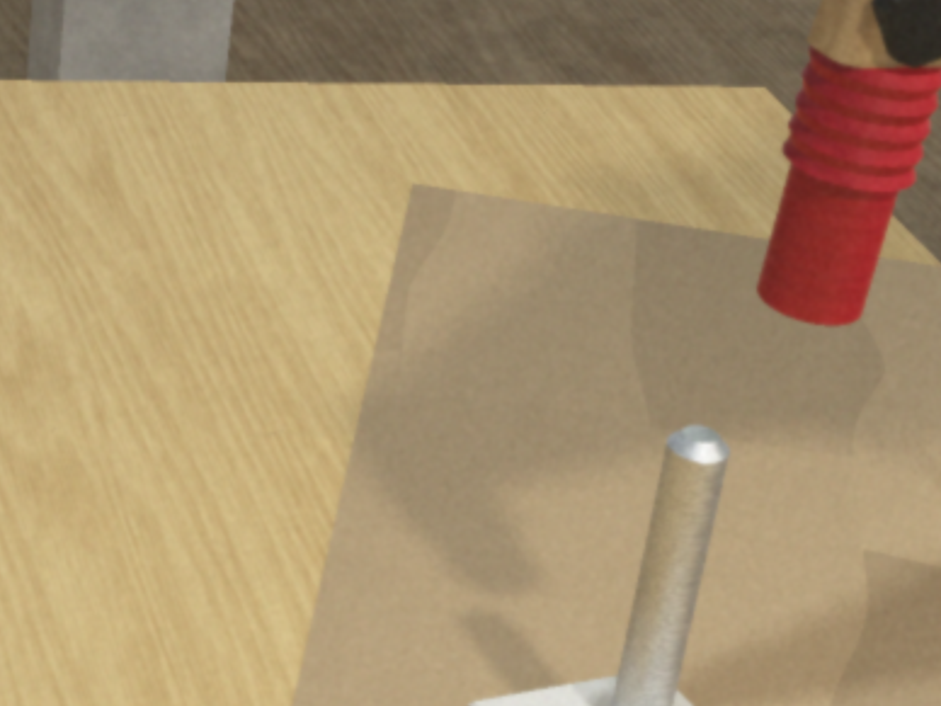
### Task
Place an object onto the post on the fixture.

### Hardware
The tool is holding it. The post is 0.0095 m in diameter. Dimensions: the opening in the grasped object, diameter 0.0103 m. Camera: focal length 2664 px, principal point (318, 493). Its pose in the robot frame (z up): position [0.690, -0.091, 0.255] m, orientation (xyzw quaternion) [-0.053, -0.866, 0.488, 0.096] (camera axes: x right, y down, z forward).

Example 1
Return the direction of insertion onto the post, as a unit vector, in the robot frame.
[0.00, 0.00, -1.00]
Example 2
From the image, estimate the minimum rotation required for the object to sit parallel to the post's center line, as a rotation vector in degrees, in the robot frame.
[0, 3, 0]
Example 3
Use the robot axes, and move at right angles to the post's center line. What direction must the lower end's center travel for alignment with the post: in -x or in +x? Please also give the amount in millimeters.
+x, 10 mm
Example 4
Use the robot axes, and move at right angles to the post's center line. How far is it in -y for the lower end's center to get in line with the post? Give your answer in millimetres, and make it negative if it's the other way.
4
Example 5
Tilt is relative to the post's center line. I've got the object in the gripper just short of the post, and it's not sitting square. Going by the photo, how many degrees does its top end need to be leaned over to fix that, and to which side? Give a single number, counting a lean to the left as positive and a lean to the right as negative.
2.5°
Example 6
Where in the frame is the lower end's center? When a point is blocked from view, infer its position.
(808, 302)
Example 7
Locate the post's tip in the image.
(701, 434)
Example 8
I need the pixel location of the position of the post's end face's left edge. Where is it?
(682, 430)
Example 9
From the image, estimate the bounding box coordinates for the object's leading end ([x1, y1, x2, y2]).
[756, 277, 861, 327]
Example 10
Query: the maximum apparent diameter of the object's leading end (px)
109 px
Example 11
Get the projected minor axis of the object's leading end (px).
42 px
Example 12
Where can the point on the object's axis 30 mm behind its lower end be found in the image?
(863, 110)
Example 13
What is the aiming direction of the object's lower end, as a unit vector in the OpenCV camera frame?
[-0.16, 0.86, 0.49]
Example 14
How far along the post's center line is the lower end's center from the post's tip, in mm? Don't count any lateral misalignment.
25 mm
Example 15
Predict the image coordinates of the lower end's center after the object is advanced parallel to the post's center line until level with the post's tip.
(774, 447)
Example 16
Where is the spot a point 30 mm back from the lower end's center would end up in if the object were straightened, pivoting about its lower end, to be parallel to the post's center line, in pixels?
(853, 110)
